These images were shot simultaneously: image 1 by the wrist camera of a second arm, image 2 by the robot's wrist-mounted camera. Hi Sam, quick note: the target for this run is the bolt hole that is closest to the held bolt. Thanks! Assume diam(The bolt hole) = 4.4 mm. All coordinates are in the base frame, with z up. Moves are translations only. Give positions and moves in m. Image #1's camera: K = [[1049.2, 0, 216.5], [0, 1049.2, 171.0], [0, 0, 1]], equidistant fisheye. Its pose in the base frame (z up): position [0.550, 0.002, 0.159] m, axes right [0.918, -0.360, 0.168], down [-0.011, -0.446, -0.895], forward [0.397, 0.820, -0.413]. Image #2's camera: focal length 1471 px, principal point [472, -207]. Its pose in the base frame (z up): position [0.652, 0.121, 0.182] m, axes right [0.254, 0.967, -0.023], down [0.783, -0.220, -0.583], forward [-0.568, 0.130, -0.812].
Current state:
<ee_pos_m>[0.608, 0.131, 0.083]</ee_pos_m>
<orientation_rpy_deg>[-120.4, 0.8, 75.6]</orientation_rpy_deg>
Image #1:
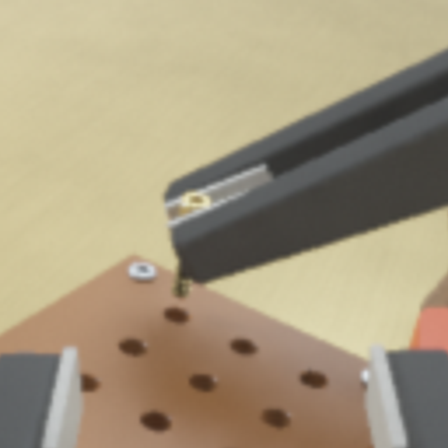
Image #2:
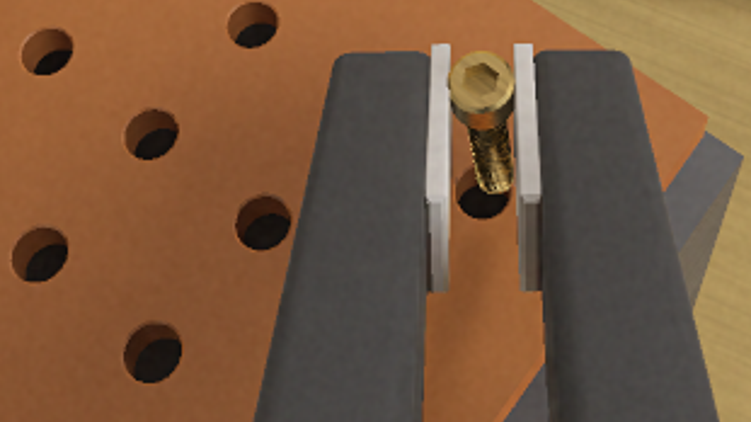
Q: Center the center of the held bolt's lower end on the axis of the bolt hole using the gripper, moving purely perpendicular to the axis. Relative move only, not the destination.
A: [0.000, -0.001, 0.000]
